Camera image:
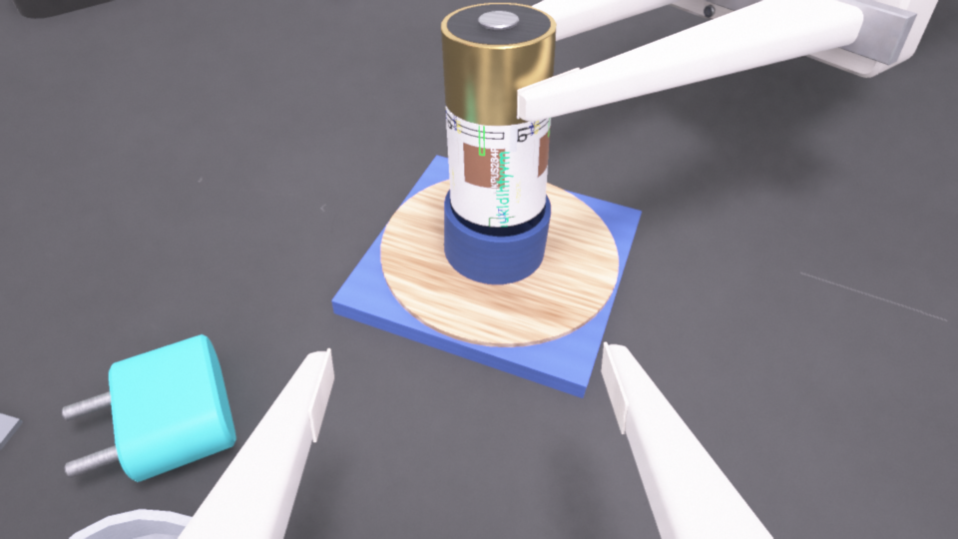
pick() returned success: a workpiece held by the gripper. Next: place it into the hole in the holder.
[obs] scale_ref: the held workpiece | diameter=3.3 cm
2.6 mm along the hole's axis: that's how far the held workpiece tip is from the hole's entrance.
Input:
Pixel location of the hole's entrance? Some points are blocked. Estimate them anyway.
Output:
[498, 203]
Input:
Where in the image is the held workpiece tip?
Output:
[498, 197]
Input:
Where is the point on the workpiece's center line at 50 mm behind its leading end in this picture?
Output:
[498, 60]
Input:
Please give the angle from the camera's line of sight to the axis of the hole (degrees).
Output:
49°
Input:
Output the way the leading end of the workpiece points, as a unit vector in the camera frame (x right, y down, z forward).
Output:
[0.02, 0.74, 0.67]
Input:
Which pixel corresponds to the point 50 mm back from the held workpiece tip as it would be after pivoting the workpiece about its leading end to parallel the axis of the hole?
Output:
[509, 66]
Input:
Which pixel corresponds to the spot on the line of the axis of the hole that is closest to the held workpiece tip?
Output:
[498, 198]
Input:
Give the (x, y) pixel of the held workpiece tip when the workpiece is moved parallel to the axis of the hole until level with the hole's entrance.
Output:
[497, 203]
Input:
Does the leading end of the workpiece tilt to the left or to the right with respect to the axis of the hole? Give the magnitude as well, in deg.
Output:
Right, 4°
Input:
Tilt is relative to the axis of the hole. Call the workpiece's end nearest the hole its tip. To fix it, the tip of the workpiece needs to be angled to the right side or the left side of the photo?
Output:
It needs to be angled to the left side.
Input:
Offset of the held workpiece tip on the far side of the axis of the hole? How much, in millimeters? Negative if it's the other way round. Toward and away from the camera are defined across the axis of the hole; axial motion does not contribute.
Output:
0.2
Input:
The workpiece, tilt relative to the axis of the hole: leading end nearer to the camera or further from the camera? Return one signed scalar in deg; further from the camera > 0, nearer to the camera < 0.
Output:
-4
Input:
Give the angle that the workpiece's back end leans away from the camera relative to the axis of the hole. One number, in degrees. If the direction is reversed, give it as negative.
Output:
4
